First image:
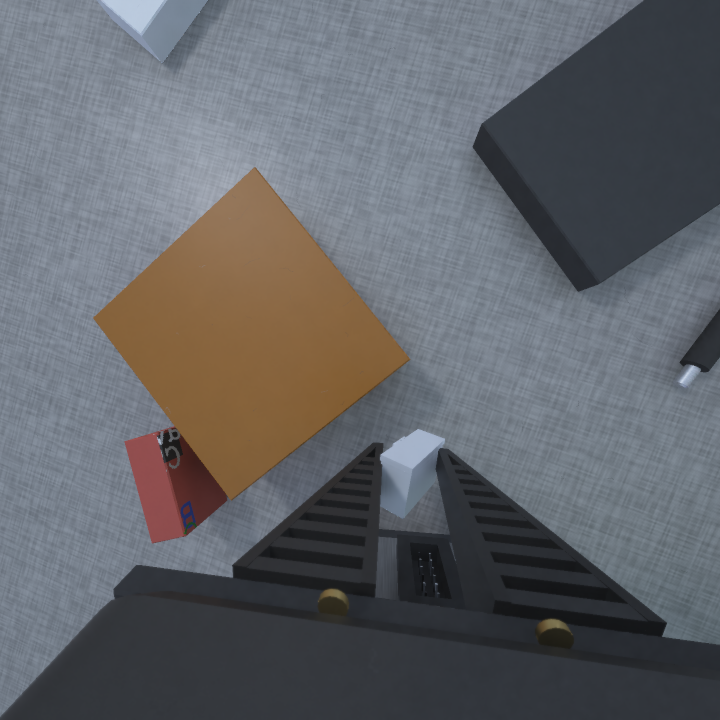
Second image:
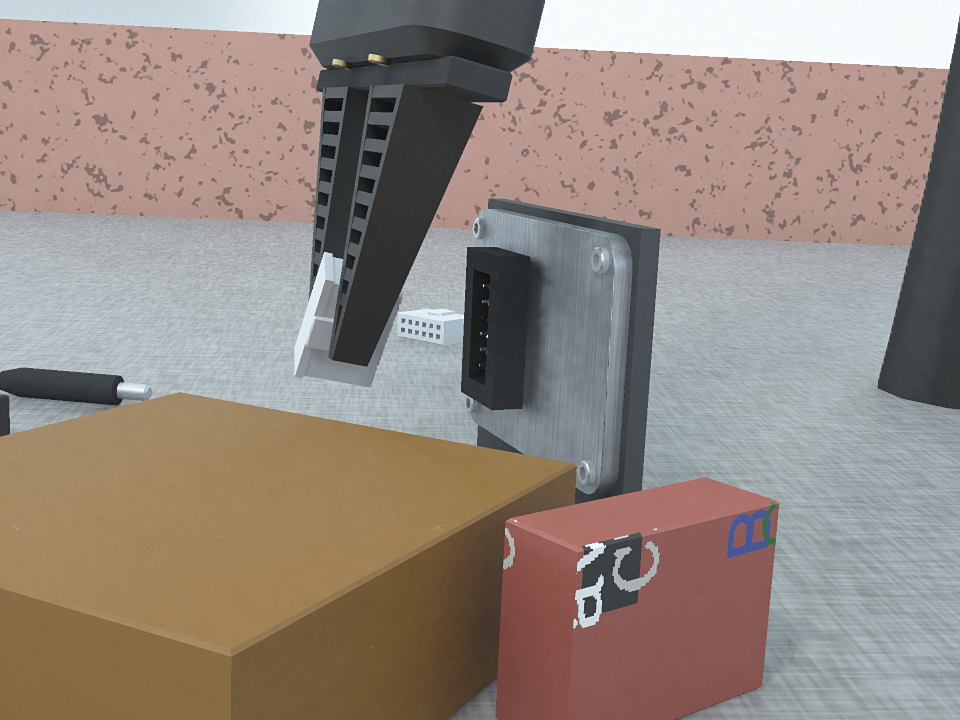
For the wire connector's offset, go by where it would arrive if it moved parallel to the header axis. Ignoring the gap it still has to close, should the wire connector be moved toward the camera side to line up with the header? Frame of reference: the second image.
No

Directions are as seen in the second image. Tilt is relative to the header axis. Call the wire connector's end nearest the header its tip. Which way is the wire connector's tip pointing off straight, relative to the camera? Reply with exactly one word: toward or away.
toward

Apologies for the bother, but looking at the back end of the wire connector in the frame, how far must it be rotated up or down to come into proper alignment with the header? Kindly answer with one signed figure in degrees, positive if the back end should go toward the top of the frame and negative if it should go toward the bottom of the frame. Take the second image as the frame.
-12°

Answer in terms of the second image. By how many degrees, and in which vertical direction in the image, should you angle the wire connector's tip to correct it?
12° up

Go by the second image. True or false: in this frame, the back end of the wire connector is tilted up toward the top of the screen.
True
